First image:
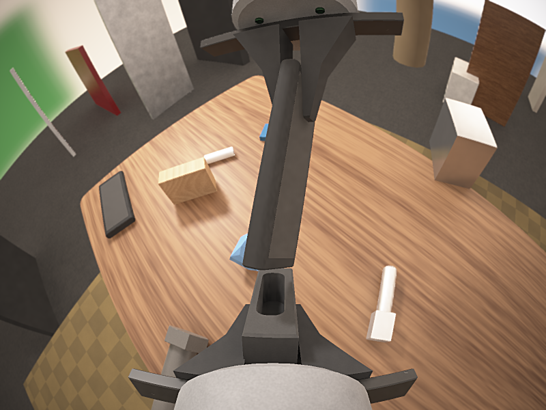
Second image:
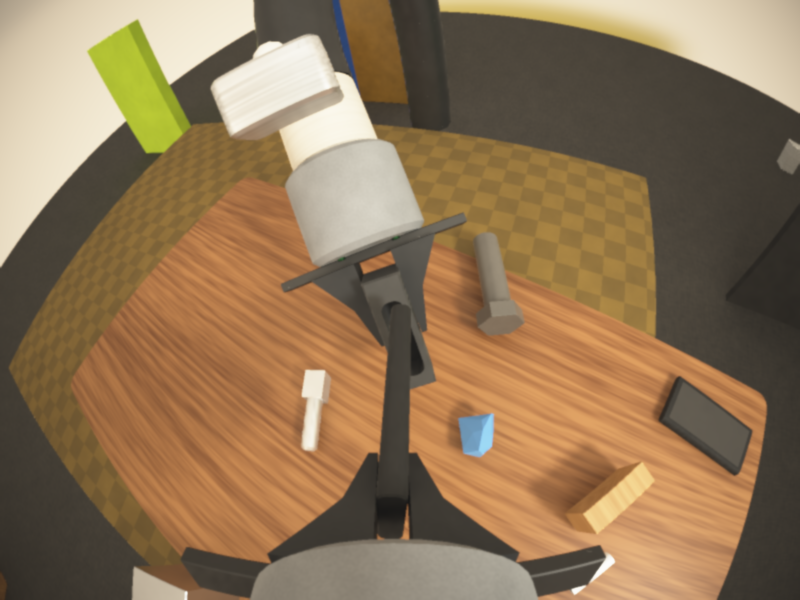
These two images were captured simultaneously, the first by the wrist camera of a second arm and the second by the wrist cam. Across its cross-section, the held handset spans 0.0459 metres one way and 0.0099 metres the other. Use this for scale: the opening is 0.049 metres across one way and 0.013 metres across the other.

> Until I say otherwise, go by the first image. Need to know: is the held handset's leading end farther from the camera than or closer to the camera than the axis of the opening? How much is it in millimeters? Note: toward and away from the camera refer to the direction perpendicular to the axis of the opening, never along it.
9 mm closer

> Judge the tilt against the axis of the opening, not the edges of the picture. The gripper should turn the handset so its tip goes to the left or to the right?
So the tip goes to the right.

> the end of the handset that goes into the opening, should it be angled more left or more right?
right

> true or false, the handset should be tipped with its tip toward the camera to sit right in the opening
false

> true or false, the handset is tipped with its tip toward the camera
true

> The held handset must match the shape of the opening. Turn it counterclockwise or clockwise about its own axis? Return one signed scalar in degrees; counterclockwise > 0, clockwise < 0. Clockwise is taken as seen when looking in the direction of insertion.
21
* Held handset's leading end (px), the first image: [271, 266]
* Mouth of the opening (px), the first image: [272, 290]
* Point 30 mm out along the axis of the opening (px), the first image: [272, 235]
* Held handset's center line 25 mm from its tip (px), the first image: [280, 214]
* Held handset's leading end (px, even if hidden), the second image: [399, 338]
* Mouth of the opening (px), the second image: [403, 340]
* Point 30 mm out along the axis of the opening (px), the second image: [405, 364]
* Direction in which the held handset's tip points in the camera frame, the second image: [0.03, -0.57, 0.82]
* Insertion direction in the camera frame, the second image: [-0.03, -0.30, 0.95]
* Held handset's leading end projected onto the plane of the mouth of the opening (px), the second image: [399, 326]
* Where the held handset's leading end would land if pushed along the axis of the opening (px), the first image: [271, 298]
